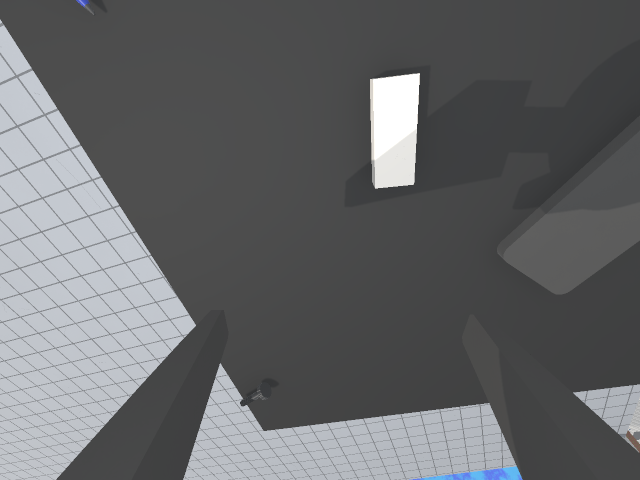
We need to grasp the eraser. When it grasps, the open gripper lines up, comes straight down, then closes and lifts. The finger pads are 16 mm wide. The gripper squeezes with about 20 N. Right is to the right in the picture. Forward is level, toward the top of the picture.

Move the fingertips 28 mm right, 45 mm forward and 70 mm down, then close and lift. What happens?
The fingers miss it, and close on air.

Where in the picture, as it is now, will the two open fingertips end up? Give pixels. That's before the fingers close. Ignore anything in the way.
[302, 166] and [484, 168]

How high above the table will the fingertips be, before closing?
14 mm

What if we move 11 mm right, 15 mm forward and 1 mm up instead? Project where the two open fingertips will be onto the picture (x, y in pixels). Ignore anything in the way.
[246, 294] and [505, 299]

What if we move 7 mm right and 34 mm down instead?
[259, 272] and [451, 275]

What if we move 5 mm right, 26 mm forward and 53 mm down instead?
[258, 210] and [445, 213]

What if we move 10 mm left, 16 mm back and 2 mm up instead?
[208, 351] and [436, 355]

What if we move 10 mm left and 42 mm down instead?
[231, 263] and [414, 266]

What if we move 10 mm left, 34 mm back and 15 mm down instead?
[225, 347] and [416, 350]
